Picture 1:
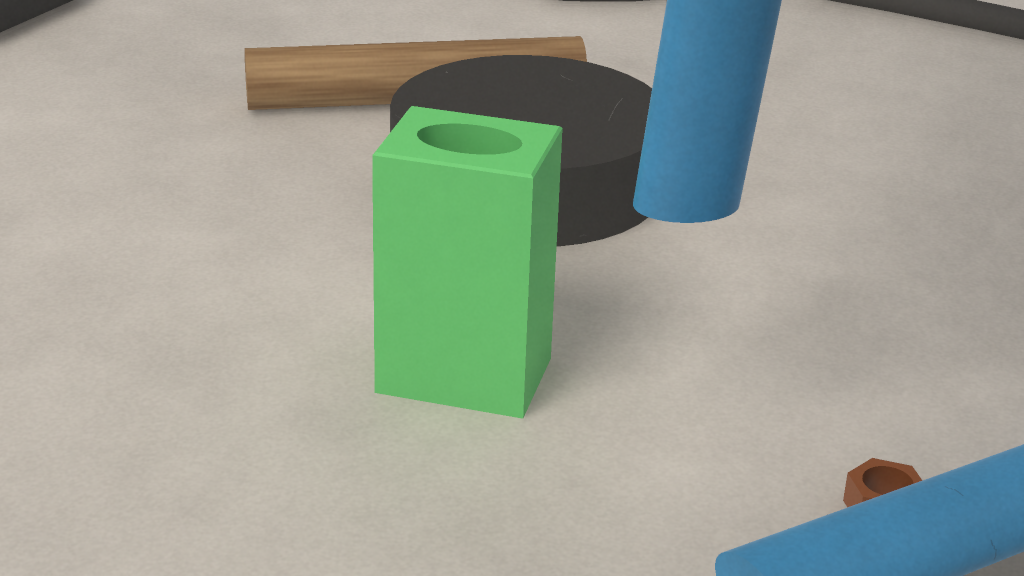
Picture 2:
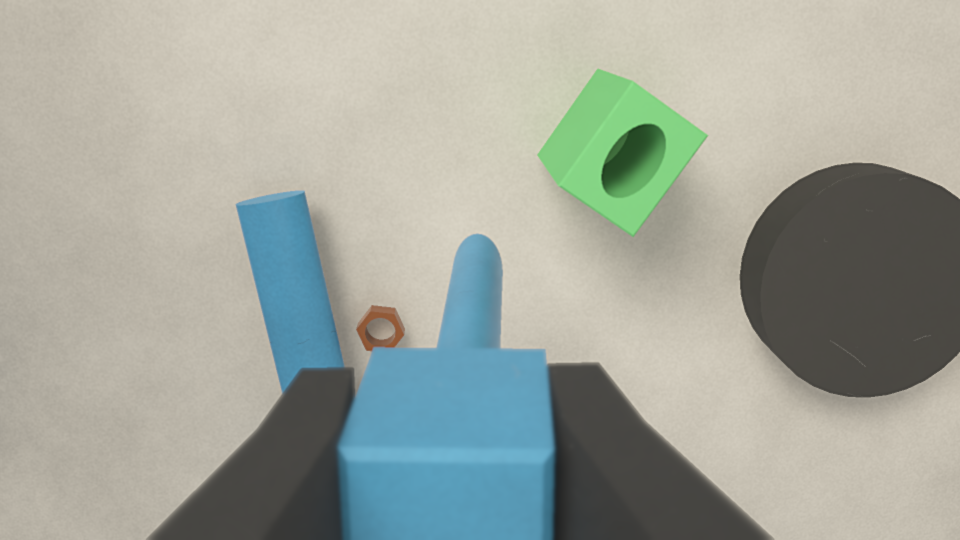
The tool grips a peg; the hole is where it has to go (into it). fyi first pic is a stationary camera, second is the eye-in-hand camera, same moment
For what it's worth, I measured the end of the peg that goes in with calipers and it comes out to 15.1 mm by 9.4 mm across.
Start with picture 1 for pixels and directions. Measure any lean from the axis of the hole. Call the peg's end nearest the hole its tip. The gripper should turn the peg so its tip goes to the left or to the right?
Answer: So the tip goes to the right.
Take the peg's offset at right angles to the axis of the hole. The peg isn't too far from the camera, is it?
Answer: No, it isn't.
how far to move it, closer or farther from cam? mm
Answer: farther, 18.4 mm
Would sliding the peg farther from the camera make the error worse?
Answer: No
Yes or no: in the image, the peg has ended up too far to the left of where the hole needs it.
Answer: No
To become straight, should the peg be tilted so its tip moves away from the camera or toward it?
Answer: It should be tilted so its tip moves toward the camera.
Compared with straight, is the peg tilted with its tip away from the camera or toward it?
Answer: It's tilted with its tip away from the camera.
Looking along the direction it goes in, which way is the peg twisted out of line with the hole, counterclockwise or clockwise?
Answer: It's twisted 35° counterclockwise out of line.
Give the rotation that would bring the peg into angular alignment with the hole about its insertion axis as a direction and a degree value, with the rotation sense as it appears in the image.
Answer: clockwise 35 deg
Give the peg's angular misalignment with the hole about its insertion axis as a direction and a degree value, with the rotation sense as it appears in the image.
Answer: anticlockwise 35 deg
